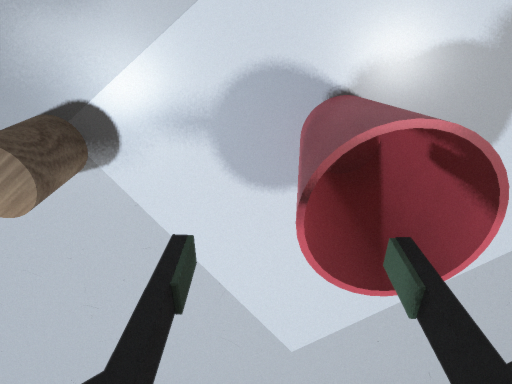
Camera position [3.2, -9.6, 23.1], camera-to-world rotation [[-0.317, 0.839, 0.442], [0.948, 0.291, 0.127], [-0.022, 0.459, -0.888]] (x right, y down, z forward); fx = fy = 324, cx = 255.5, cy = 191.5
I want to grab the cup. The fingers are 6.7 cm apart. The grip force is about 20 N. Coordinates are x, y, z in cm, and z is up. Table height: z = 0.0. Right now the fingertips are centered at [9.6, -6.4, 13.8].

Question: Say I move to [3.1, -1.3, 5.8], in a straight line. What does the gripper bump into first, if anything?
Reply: The cup

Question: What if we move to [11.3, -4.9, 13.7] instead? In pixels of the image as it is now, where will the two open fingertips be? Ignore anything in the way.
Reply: [225, 290] and [399, 293]

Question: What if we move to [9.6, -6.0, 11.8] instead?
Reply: [215, 220] and [378, 222]

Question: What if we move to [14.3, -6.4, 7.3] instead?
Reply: [199, 241] and [311, 242]
